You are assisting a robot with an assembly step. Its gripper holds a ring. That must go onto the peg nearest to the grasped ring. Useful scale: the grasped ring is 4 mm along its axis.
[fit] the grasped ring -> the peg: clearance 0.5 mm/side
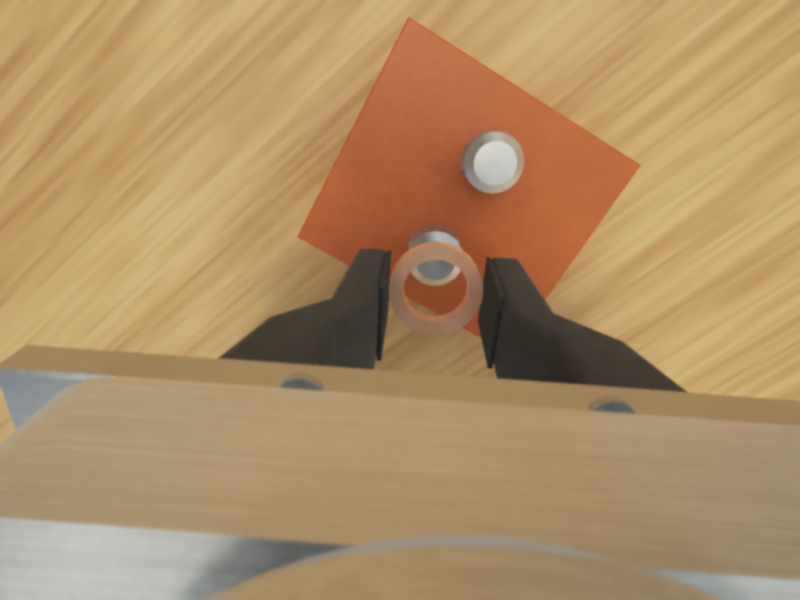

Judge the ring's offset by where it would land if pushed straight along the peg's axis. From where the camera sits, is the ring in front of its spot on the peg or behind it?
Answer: behind

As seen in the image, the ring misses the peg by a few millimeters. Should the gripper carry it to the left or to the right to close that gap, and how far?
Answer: To the right, 0.9 mm

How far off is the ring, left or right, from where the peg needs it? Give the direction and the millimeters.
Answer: 0.9 mm left
